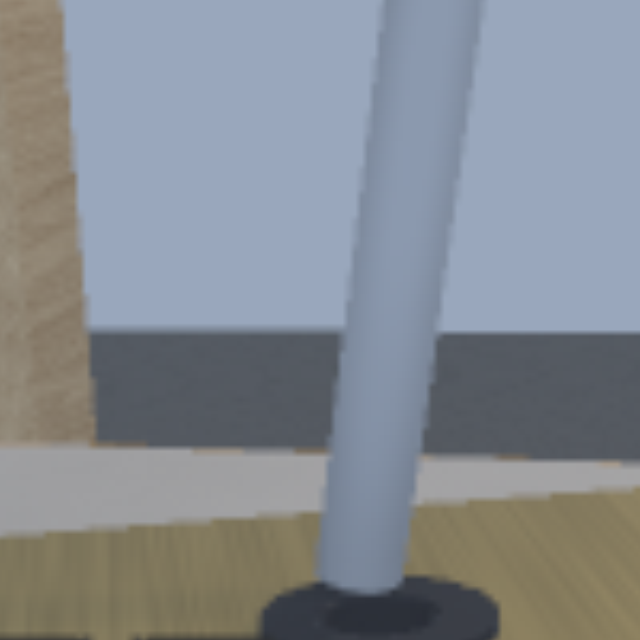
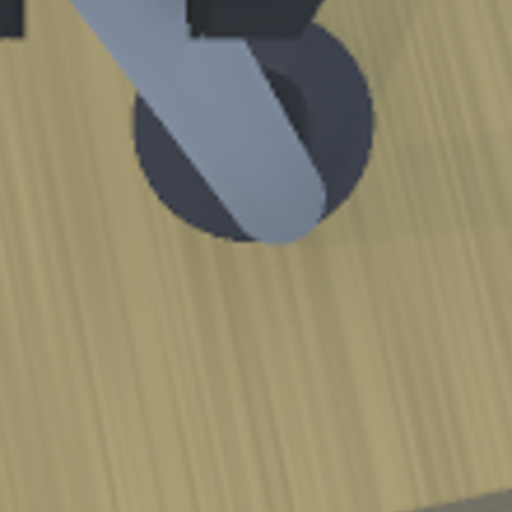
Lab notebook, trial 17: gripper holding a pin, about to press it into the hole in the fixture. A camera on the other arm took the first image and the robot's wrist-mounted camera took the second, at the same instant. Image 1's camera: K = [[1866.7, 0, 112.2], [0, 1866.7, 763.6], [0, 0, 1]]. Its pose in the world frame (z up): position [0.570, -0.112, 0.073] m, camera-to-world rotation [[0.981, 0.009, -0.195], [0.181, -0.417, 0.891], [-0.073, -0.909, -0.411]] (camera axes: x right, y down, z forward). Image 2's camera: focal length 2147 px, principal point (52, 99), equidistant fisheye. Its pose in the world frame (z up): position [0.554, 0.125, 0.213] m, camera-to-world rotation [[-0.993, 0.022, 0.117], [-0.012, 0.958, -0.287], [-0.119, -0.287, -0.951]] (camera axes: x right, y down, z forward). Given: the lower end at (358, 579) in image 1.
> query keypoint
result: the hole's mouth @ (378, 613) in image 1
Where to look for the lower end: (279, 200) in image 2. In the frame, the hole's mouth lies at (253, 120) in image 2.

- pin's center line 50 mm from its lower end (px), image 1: (423, 73)
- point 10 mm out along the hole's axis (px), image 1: (376, 517)
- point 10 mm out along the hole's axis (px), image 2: (249, 91)
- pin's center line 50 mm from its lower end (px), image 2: (175, 40)
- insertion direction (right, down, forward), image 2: [0.12, 0.29, 0.95]
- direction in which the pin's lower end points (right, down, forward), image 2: [0.26, 0.29, 0.92]
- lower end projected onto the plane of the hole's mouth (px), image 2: (279, 202)
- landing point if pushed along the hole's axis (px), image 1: (358, 586)

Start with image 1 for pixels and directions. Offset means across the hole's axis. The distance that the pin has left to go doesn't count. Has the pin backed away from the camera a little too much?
Yes

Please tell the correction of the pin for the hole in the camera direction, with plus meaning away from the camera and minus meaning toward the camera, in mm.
-9 mm

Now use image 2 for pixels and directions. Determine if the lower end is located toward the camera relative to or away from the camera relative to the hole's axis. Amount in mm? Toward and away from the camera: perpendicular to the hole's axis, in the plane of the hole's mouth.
toward, 9 mm
